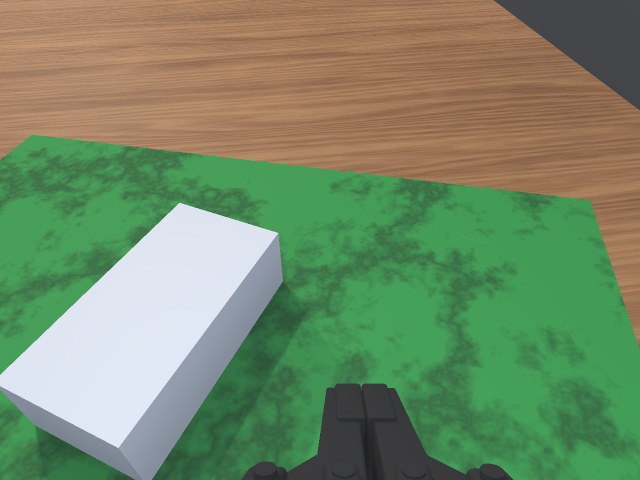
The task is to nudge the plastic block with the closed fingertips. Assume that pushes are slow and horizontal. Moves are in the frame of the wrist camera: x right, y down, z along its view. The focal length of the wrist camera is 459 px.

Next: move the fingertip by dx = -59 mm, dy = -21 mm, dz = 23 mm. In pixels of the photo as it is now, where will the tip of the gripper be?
(180, 328)

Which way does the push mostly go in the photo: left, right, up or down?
left

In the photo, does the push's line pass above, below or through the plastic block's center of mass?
Through it

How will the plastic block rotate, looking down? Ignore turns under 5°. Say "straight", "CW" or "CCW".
straight
